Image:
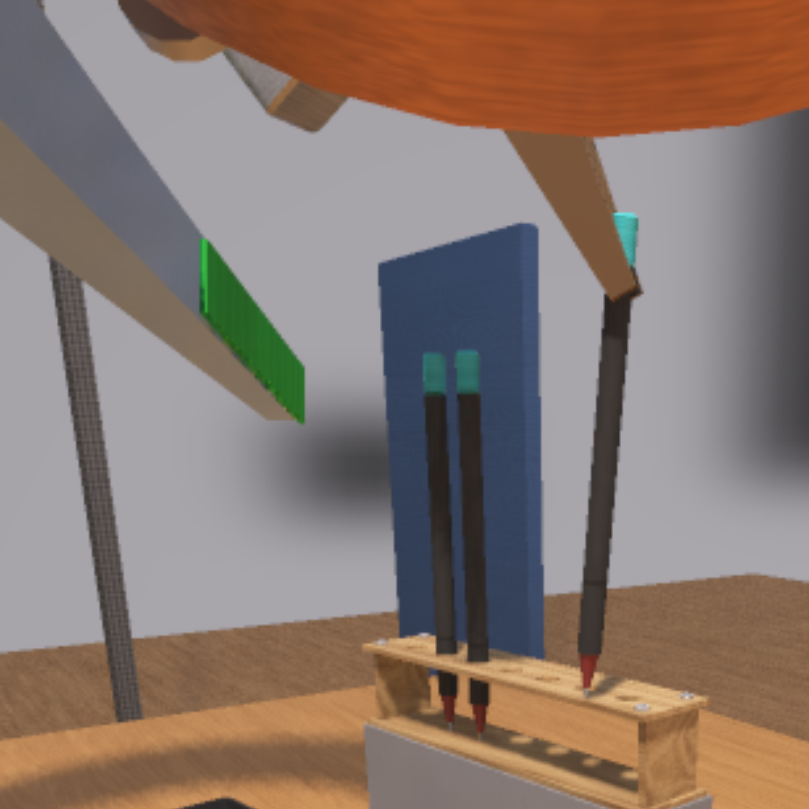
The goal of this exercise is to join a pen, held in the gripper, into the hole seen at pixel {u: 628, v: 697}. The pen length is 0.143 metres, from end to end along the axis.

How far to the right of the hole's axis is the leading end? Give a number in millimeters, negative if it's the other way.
-14.2
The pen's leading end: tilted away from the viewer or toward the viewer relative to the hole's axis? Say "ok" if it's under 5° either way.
ok
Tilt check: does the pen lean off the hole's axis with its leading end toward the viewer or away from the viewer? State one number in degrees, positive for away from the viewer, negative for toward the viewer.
2
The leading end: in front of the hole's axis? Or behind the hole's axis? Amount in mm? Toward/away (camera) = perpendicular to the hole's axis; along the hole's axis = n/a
Hard to tell from this view: somewhere between 13.0 mm in front and 2.0 mm behind. A closer look or another angle would help.
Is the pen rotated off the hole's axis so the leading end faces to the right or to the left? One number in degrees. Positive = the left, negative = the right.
5
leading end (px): [585, 698]
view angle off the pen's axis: 74°
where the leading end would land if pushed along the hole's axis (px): [585, 699]
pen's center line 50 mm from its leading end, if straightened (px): [585, 544]
